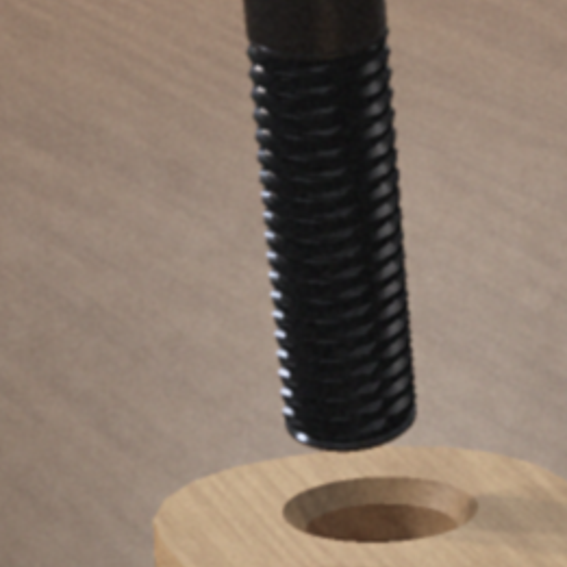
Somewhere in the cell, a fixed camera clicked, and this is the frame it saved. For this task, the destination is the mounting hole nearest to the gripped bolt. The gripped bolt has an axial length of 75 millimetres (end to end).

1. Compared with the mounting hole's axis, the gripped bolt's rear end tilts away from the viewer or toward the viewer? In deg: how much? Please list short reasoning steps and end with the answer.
If it were straight, the gripped bolt would be seen about 72° from end-on
It's seen about 59° from end-on
Its rear end leans 72 - 59 = 13° toward the viewer, so its bottom points away from the viewer
So: toward, 13°
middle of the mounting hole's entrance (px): [380, 508]
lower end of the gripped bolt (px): [351, 420]
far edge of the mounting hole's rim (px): [379, 483]
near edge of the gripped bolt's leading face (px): [352, 454]
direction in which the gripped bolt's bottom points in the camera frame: [0.01, 0.88, 0.47]
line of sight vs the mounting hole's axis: 70°
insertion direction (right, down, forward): [-0.02, 0.96, 0.27]
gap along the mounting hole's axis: 8.3 mm
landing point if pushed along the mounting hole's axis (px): [353, 509]
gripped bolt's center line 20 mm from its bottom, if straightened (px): [346, 199]
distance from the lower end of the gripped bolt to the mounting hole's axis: 2.4 mm
